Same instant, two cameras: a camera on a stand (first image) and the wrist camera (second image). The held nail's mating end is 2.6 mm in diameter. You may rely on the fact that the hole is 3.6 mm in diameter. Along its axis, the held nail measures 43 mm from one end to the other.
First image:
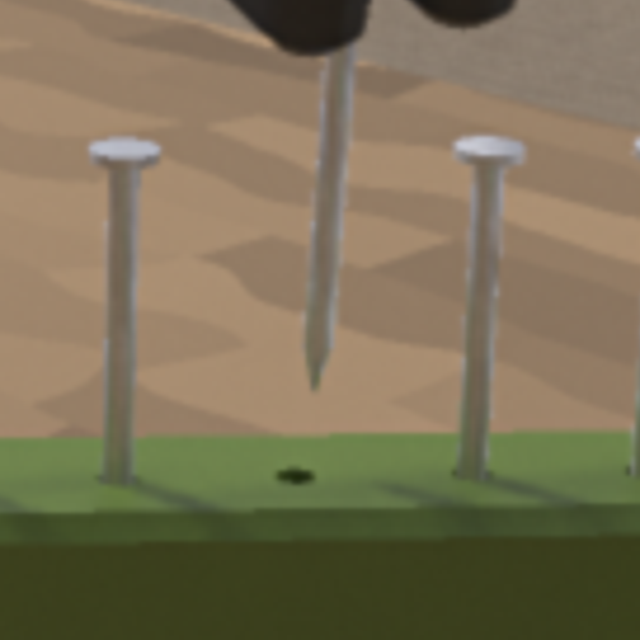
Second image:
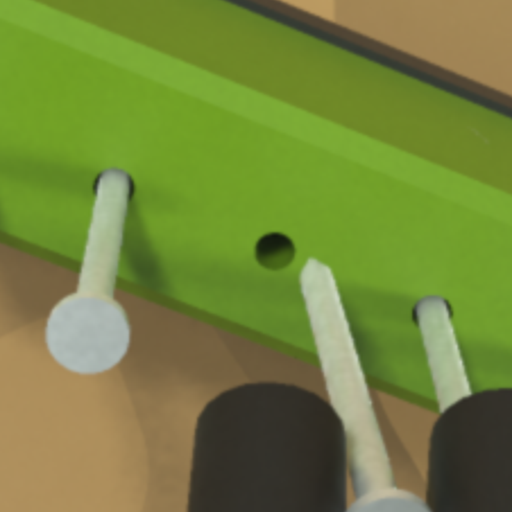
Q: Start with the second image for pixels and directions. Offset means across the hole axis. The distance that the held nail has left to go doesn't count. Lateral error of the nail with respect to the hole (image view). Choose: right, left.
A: Right

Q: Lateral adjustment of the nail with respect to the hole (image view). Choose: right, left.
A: Left

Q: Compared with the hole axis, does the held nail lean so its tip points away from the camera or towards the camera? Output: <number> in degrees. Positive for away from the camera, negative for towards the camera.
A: 1

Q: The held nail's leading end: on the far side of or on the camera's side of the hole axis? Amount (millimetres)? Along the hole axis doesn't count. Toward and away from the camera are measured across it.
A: Camera's side, 1.7 mm

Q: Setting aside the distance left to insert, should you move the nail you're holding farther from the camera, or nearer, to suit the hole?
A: Farther

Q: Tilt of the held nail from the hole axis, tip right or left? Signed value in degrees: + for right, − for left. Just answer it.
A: -3

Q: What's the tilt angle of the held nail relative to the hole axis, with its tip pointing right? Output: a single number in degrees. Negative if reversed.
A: -3
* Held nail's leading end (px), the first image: [314, 391]
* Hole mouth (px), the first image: [295, 476]
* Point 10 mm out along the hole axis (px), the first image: [299, 363]
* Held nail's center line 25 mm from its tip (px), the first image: [337, 101]
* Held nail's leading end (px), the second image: [311, 260]
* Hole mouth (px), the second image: [274, 251]
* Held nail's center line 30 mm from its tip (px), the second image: [359, 432]
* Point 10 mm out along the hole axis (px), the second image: [278, 300]
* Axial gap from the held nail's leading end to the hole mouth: 6.5 mm
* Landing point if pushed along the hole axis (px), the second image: [307, 229]
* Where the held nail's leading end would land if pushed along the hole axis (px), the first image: [311, 463]

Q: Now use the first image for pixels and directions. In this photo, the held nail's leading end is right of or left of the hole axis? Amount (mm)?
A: Right, 1.3 mm

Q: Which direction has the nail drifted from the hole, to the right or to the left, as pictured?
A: It has drifted to the right.
